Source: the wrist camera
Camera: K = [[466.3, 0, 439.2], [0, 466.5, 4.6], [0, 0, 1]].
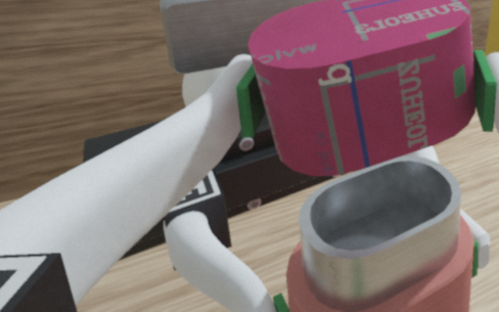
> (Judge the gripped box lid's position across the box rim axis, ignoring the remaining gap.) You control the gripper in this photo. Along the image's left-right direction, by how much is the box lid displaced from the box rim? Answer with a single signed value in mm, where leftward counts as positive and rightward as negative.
+1 mm
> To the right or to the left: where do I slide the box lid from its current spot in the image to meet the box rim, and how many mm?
To the right, 1 mm
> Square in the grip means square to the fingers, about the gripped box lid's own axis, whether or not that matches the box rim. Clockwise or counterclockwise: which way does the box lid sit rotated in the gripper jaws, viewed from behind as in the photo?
Counterclockwise
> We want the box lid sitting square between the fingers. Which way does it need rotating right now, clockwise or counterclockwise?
It needs rotating clockwise, by 17°.
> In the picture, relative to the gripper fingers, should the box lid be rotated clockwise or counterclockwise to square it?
It should be rotated clockwise.
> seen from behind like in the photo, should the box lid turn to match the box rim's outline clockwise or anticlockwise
anticlockwise
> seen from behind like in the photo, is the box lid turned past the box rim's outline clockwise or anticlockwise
clockwise
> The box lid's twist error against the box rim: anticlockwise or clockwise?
The twist error is clockwise.
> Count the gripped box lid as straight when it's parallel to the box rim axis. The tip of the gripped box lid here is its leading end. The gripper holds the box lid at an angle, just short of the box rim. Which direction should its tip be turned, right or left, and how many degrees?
Left, 7 degrees
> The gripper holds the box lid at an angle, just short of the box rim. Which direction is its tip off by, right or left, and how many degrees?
Right, 7 degrees
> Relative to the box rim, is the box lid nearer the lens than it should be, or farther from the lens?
Nearer
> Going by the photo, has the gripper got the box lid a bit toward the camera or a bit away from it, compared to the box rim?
A bit toward the camera, 3 mm.
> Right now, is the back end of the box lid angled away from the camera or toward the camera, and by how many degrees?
Toward the camera, 4 degrees
